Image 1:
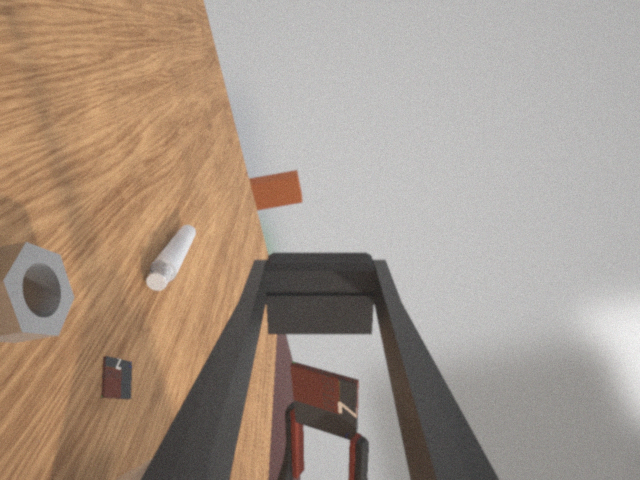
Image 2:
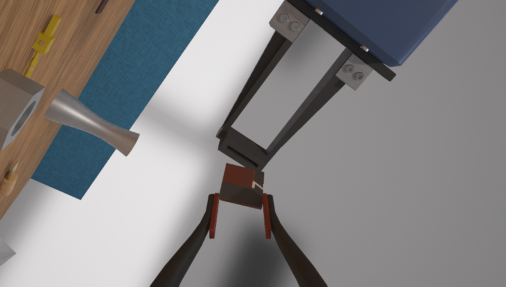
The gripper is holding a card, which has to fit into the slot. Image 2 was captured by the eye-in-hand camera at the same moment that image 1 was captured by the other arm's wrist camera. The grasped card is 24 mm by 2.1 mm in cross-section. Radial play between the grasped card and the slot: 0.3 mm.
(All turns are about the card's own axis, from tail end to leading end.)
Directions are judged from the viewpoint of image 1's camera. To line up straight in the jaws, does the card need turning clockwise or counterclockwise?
Clockwise
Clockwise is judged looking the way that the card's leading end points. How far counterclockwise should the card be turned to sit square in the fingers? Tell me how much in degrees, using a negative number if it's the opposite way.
12
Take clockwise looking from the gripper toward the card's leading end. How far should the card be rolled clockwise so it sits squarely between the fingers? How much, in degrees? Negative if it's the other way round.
-12
